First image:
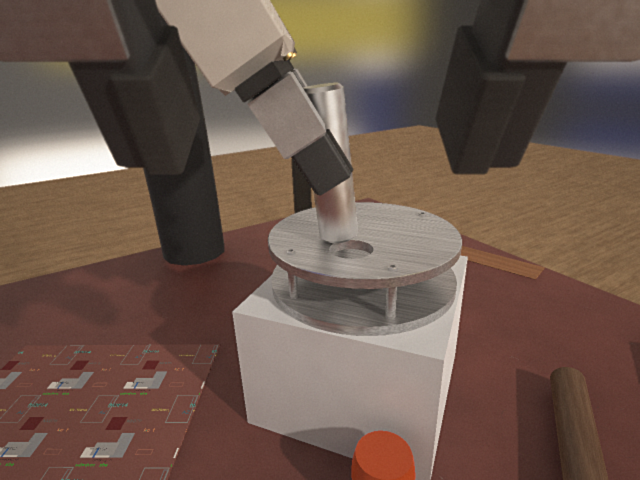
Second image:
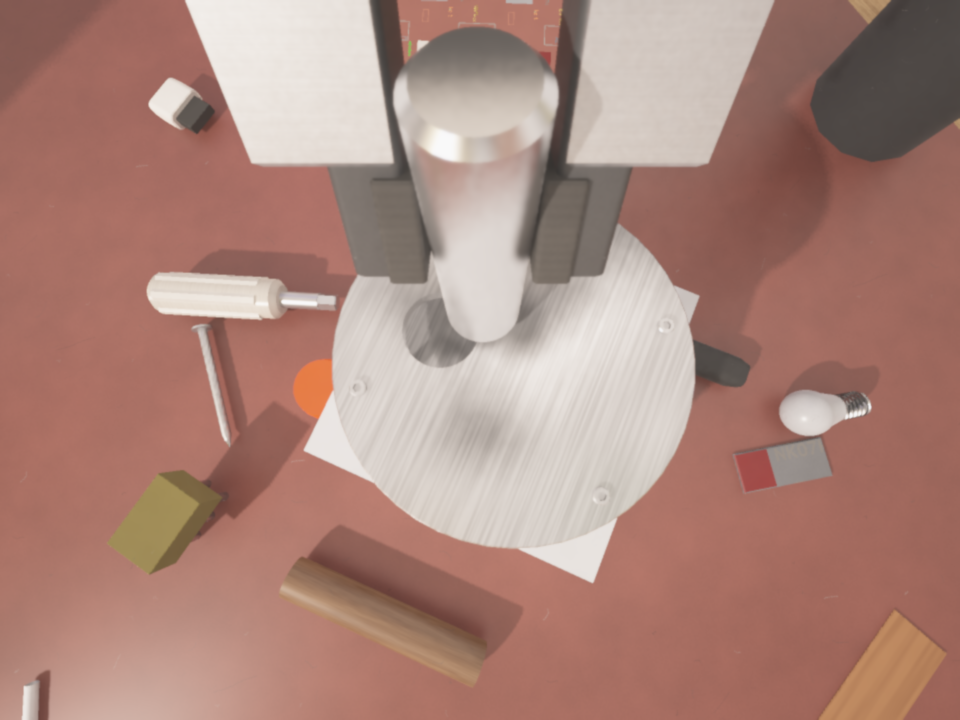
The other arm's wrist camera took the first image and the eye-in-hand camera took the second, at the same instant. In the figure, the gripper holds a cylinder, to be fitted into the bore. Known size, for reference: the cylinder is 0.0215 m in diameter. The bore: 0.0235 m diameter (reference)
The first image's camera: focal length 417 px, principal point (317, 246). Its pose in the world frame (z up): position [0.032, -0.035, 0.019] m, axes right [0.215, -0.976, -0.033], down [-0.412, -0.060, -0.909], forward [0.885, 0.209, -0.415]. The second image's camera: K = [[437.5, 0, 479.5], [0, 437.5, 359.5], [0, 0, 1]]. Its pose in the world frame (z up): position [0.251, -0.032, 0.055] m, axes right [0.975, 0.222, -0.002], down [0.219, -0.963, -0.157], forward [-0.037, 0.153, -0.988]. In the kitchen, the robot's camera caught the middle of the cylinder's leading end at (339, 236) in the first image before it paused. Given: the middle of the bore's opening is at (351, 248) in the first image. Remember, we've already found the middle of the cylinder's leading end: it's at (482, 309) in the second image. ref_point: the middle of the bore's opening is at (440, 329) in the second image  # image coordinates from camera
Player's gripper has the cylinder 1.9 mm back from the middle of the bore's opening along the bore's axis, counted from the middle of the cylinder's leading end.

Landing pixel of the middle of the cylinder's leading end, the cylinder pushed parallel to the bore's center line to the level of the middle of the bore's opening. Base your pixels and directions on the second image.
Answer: (482, 311)
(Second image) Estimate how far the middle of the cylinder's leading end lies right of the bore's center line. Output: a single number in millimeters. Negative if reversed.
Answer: +12.9
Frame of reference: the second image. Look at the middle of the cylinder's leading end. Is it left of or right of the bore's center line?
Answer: Right
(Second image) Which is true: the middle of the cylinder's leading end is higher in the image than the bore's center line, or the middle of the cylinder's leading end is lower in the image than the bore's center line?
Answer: Higher
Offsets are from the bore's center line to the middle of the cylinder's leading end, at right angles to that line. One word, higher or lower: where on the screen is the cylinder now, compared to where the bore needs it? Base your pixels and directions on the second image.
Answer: higher
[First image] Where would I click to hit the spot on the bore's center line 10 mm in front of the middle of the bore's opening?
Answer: (351, 231)
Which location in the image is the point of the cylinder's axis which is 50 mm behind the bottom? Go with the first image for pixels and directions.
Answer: (328, 147)
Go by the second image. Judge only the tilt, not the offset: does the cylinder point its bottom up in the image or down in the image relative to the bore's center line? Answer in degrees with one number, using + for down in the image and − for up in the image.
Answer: +5.8
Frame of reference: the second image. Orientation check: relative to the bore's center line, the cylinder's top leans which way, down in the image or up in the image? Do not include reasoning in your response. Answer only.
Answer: Up
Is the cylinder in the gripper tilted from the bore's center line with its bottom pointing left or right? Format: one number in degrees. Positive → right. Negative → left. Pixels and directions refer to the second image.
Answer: +1.0
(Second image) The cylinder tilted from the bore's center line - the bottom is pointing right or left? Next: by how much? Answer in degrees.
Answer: Right, 1.0°
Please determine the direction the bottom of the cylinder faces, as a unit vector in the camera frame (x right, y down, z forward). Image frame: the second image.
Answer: [0.02, 0.26, 0.97]
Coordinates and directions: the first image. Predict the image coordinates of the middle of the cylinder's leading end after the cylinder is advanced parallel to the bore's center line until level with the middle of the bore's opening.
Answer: (339, 239)
